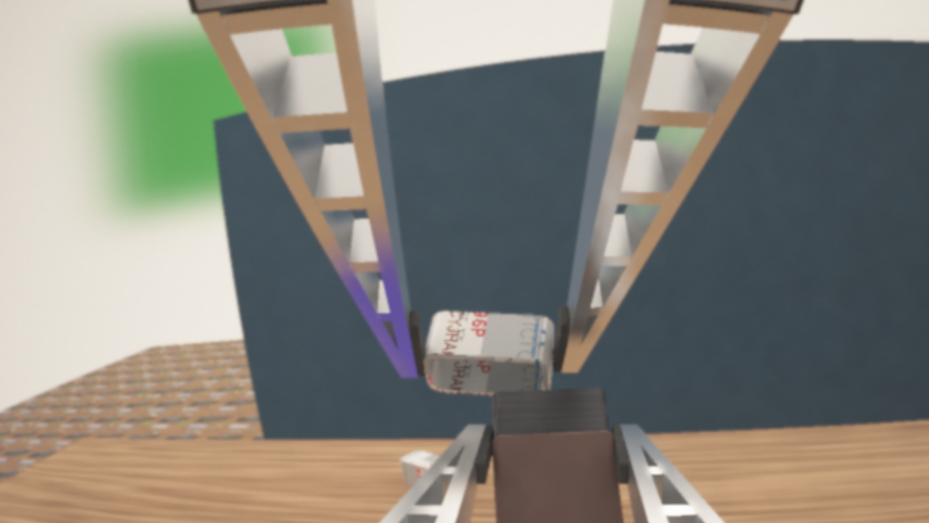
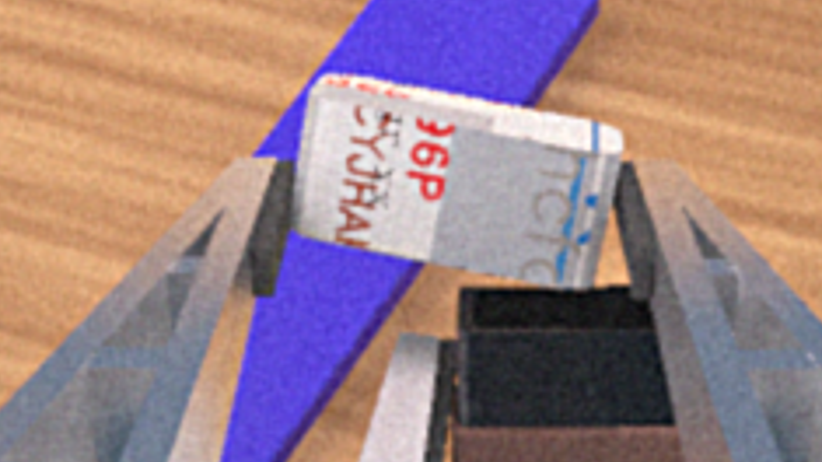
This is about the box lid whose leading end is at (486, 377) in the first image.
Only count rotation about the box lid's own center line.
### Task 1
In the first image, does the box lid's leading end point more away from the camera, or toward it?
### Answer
Toward
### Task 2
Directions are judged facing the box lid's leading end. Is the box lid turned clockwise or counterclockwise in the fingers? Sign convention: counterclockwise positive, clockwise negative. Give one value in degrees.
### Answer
+5
